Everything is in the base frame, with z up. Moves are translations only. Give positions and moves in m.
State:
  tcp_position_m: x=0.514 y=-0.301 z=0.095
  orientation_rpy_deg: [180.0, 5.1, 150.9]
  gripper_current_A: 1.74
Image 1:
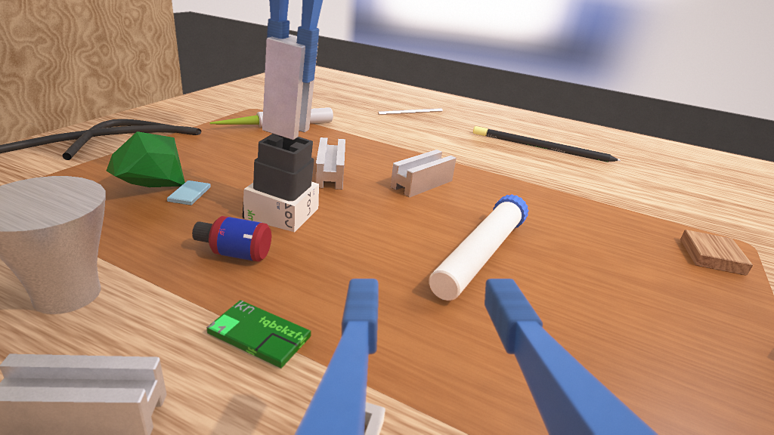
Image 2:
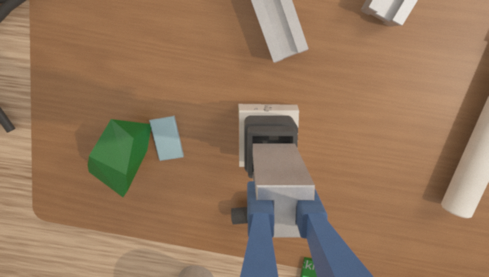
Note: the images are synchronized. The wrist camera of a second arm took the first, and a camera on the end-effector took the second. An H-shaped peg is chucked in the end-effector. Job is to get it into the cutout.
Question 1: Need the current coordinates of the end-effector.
x=0.514 y=-0.301 z=0.095
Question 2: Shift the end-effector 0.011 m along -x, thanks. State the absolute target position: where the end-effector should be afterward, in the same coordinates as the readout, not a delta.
x=0.503 y=-0.301 z=0.095
